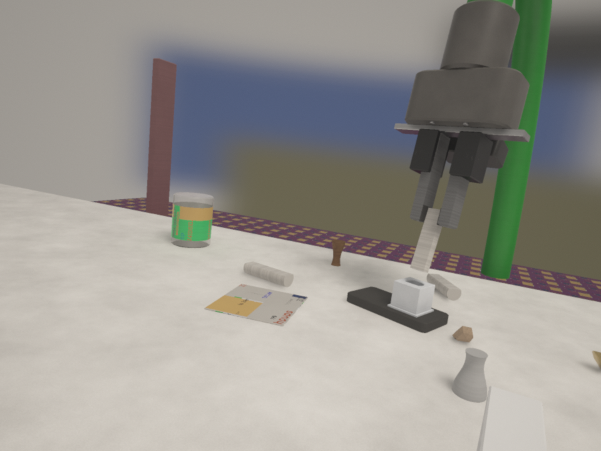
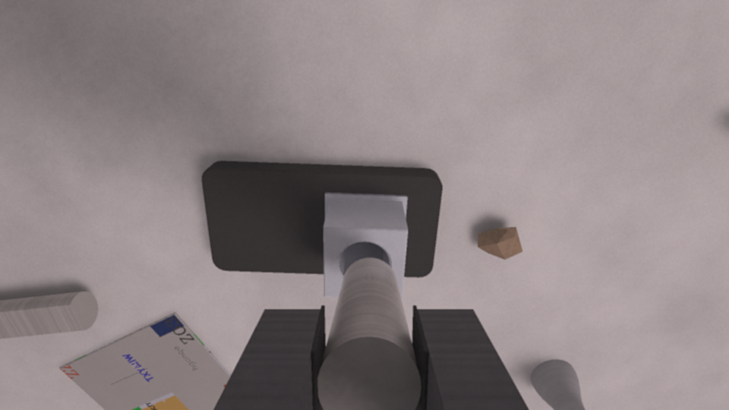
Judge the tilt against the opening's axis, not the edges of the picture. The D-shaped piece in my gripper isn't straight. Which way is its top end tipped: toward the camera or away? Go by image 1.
Away from the camera.

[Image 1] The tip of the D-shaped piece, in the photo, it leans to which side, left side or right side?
left

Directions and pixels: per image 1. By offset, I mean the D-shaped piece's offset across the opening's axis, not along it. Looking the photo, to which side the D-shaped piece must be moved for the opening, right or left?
Left

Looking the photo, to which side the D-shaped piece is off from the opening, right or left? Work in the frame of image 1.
Right
